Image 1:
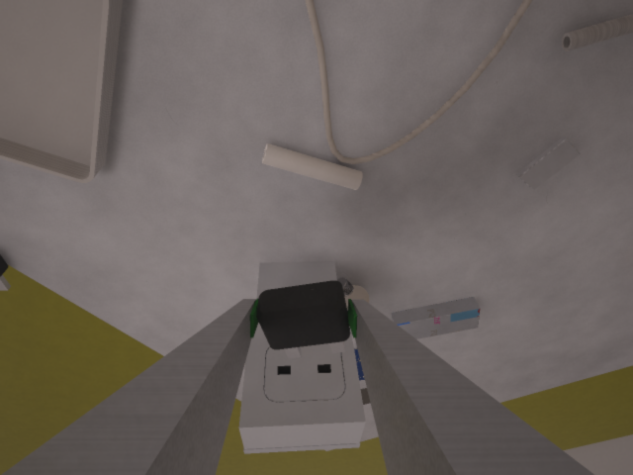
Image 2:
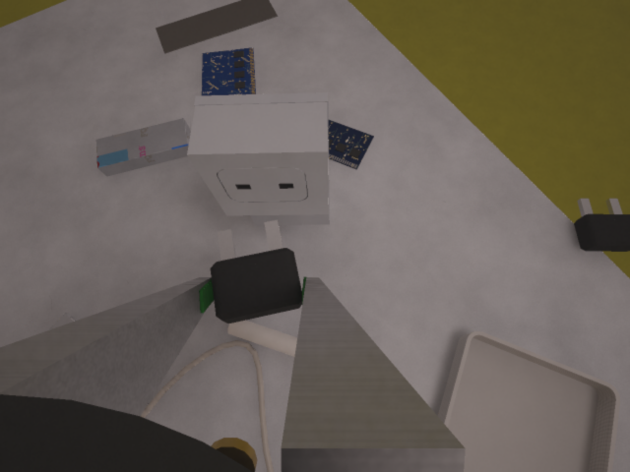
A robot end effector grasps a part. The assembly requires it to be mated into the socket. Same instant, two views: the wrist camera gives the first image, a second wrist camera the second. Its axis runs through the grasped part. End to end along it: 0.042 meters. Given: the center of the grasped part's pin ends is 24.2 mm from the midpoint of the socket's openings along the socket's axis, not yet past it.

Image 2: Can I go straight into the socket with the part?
Not yet. Swing the part's tail end 12.7° left, pivoting on its leading end. Turn it 2.5° counterclockwise, as seen from its tail end. Move the part 6.6 mm right and 3.3 mm away from the camera. Then guide it straight in.

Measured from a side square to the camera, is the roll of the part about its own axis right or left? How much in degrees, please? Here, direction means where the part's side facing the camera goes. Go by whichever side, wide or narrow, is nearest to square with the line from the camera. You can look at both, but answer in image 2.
left, 6.3°
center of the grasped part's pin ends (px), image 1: [316, 352]
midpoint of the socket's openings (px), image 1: [304, 369]
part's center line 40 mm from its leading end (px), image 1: [299, 299]
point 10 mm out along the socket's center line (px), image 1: [304, 359]
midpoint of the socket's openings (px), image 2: [264, 186]
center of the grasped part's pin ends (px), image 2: [248, 226]
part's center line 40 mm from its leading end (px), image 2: [261, 309]
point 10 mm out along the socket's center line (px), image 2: [263, 203]
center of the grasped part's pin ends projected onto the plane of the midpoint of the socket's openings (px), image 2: [251, 181]
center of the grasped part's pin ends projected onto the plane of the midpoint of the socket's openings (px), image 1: [315, 377]

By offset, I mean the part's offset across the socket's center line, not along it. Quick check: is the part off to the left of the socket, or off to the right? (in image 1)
It's off to the right.
